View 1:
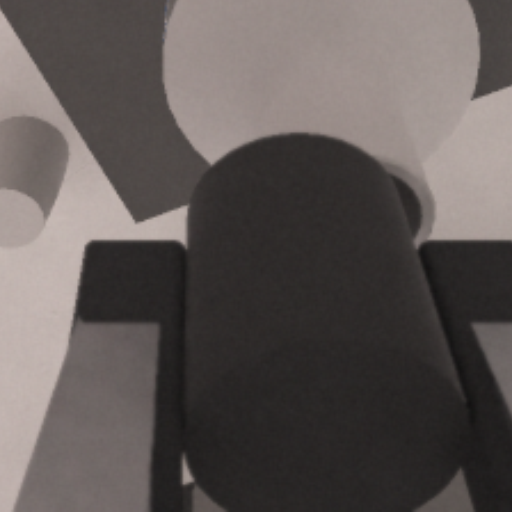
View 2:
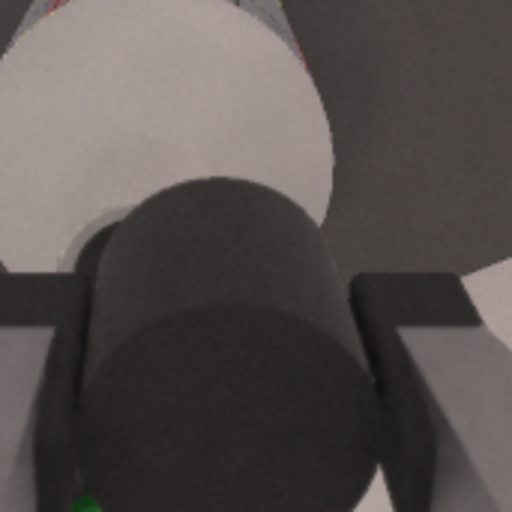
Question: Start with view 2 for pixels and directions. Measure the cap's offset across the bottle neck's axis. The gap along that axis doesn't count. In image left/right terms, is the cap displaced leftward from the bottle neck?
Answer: No
